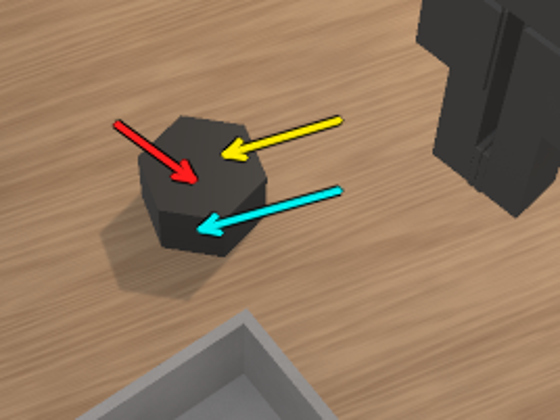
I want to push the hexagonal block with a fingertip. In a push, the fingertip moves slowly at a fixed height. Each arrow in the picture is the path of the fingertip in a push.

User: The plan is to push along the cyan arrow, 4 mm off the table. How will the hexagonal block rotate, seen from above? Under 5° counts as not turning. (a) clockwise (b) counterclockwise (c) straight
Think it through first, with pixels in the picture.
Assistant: The push goes from [338, 190] to [201, 229].
In the picture, it goes mostly left.
The center of mass is at [202, 186]. Projected to the push's height, it's at [203, 200].
The push's line passes below the center of mass.
Pushing left, below the center of mass, turns it clockwise.
Answer: a
